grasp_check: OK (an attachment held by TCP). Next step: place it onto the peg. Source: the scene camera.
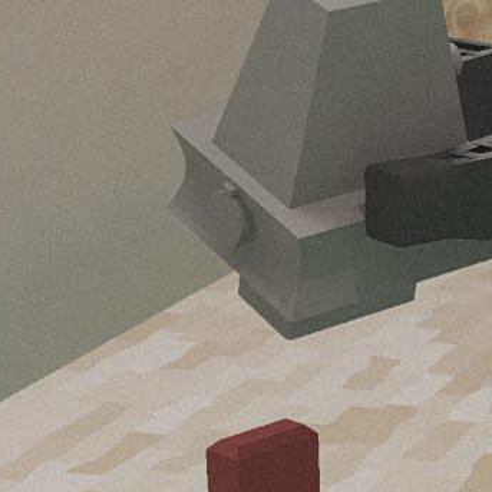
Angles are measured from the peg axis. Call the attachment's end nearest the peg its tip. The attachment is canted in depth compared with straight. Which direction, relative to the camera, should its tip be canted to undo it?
Toward the camera

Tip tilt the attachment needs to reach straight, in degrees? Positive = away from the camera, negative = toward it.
-19.1°

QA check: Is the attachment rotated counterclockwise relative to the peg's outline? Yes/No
No

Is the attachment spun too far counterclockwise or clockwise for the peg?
Clockwise

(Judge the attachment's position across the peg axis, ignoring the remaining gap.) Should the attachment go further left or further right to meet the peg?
left

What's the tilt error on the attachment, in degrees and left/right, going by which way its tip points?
5.7° left

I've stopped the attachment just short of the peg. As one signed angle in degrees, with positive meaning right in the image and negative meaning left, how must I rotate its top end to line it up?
-5.7°

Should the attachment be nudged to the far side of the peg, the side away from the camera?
Yes

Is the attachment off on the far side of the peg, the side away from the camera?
No

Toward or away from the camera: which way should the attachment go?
Away from the camera
